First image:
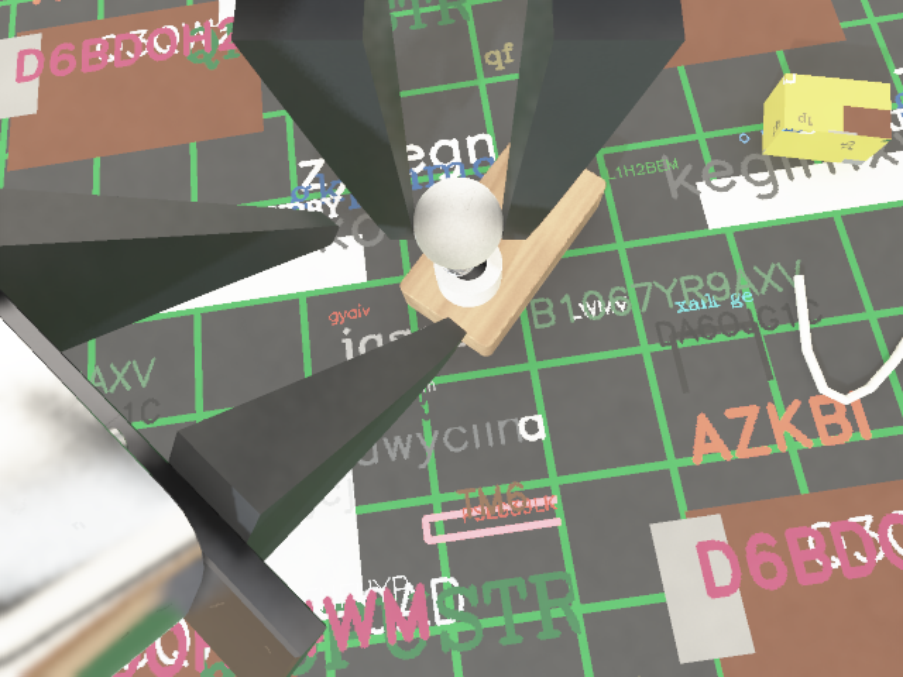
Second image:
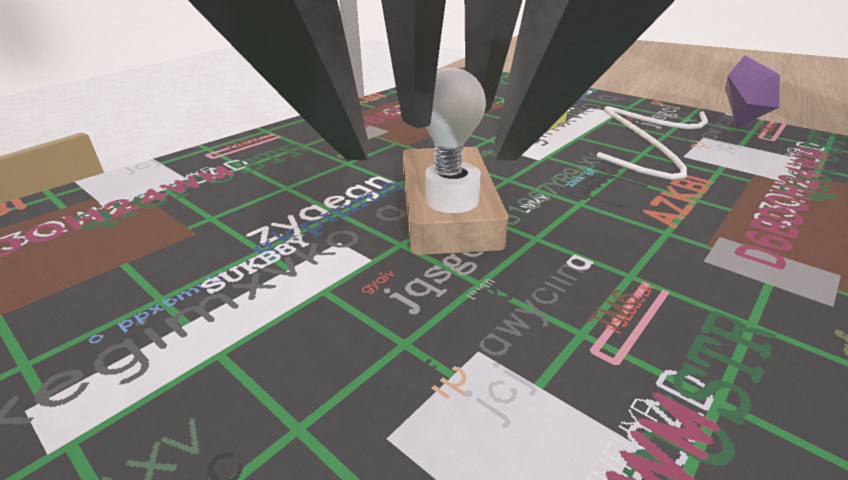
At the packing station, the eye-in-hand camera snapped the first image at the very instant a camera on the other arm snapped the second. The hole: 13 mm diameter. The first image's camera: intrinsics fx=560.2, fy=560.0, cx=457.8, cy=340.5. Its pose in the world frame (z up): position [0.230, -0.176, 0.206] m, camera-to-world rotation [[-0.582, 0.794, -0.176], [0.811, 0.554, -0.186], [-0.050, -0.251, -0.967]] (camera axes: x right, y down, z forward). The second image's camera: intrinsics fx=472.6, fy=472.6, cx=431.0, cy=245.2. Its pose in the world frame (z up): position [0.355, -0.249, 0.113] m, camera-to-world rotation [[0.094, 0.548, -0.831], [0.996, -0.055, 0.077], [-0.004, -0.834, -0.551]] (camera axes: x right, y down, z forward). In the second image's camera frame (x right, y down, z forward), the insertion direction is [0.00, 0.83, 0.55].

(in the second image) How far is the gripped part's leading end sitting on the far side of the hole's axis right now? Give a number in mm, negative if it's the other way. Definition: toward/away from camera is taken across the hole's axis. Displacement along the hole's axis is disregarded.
-2.2
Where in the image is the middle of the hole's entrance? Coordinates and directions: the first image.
(467, 262)
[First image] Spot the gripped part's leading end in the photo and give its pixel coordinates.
(458, 260)
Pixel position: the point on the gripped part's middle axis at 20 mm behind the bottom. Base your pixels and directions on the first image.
(458, 235)
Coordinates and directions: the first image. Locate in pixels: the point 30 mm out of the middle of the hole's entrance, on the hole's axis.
(464, 222)
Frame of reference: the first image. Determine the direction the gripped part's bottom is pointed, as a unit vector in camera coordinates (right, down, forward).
[0.00, 0.24, 0.97]
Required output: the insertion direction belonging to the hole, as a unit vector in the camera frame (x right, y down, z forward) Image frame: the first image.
[0.05, 0.25, 0.97]
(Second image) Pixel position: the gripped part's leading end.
(447, 170)
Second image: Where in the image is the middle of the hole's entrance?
(452, 172)
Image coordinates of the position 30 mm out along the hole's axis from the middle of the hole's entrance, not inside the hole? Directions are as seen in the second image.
(454, 101)
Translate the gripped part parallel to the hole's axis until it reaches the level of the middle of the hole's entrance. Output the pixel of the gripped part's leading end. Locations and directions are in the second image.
(447, 174)
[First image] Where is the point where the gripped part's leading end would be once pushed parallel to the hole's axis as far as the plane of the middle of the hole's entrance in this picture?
(458, 262)
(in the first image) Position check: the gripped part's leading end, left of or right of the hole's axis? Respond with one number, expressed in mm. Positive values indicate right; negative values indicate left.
-3.2
